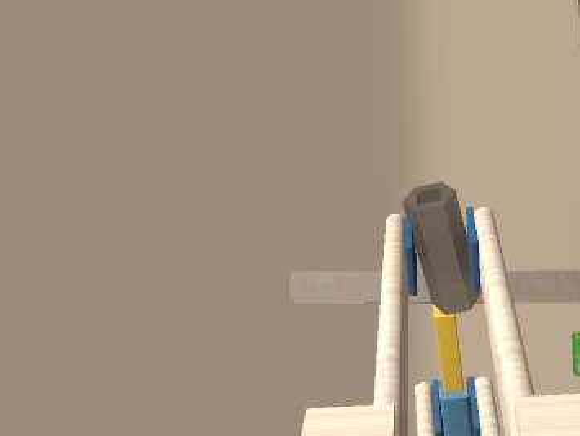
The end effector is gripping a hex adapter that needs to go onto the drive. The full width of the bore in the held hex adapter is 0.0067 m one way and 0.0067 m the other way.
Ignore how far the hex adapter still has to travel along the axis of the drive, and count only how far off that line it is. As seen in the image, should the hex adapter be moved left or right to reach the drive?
Left

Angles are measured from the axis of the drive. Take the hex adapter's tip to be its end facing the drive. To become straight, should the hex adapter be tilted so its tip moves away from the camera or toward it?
It should be tilted so its tip moves toward the camera.

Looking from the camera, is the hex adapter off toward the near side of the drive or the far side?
Near side

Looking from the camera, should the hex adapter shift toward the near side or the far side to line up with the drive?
Far side

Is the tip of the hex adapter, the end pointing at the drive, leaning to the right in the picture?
Yes

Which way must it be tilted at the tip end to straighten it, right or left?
left
